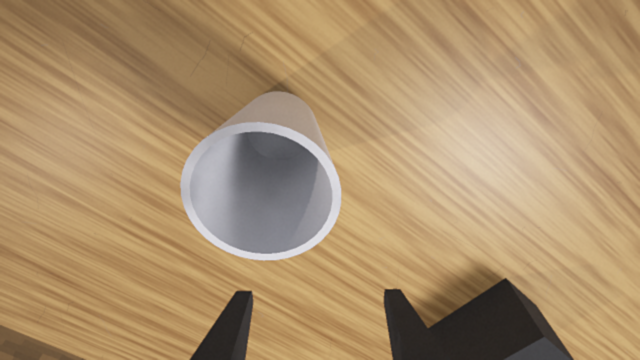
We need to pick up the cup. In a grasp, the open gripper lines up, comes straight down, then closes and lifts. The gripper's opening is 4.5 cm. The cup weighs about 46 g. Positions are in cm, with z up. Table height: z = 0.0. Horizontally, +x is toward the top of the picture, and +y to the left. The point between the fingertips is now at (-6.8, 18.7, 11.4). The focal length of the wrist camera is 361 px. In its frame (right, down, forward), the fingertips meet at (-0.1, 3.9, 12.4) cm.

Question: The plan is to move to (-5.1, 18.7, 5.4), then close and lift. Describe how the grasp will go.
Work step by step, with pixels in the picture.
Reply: Open fingertips: (268, 172) and (364, 171)
Their height above the table: 5.4 cm
Way in: clear.
The fingers overlap it by 2.7 cm from their tips.
Width at the pads: 0.5 cm
Once gripped, the pads press on it about 5° from head-on.
Weight: about 46 g
Center of mass: (272, 155), 2.9 cm horizontally from the middle of where it's gripped
The pads can hold that.
Answer: It's held firmly, and lifts cleanly.

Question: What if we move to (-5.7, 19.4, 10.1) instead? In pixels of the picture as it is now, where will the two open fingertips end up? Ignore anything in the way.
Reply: (235, 245) and (359, 244)
